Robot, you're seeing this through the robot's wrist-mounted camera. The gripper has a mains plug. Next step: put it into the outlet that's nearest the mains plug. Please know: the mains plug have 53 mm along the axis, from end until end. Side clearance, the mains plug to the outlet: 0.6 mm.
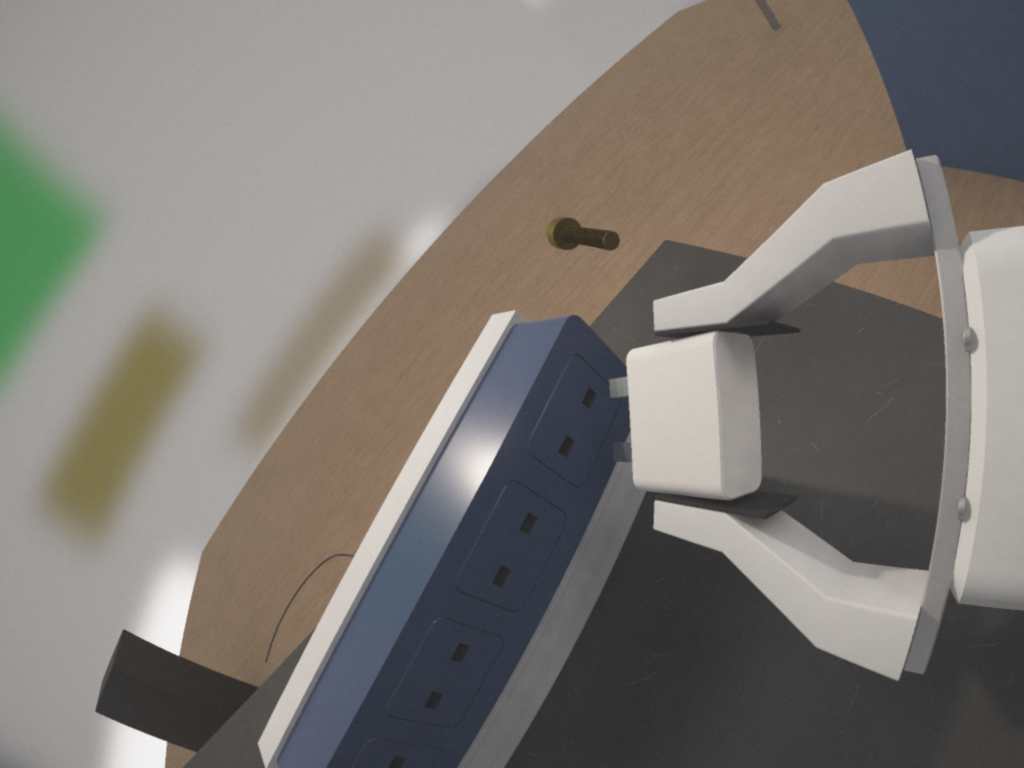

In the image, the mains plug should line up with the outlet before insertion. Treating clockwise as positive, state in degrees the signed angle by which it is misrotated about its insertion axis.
-34.0°
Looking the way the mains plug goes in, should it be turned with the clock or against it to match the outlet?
With it
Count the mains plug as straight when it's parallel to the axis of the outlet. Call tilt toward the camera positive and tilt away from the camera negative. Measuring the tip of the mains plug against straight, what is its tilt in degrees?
-9.2°
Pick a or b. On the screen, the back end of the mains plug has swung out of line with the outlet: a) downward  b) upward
b
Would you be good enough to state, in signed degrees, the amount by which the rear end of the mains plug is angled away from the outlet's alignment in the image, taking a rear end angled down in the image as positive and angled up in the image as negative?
-4.6°
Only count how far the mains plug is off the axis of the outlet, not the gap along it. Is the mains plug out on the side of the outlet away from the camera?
No
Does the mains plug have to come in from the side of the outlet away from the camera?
No
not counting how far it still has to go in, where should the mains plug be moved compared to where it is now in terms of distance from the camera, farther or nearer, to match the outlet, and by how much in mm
farther, 5 mm
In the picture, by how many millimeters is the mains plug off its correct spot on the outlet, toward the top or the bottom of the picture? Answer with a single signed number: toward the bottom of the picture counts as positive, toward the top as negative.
-2 mm
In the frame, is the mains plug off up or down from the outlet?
up
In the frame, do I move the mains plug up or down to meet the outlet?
down
